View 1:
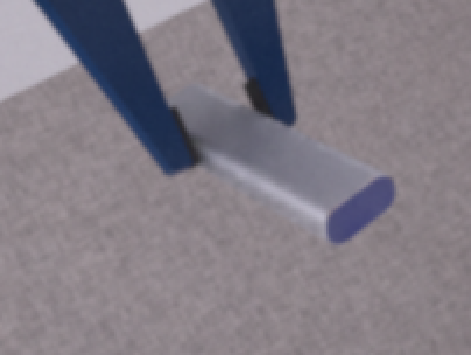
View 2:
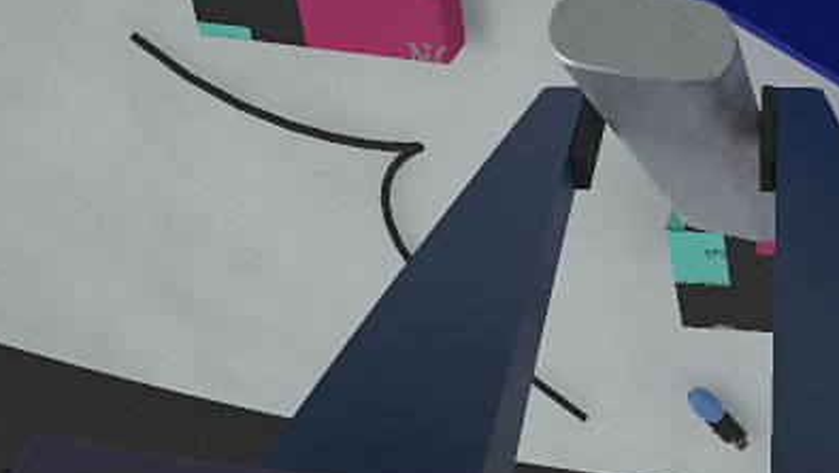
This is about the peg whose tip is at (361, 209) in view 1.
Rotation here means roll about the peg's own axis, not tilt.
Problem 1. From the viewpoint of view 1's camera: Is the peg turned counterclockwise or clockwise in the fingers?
Counterclockwise
